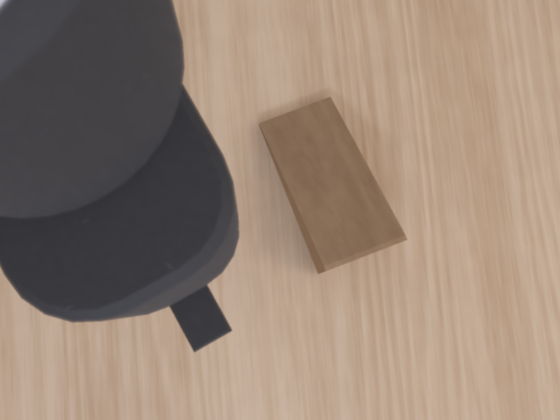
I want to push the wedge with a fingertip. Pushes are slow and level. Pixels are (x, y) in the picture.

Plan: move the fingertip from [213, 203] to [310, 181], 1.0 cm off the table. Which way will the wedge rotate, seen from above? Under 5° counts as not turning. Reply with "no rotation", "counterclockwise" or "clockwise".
clockwise
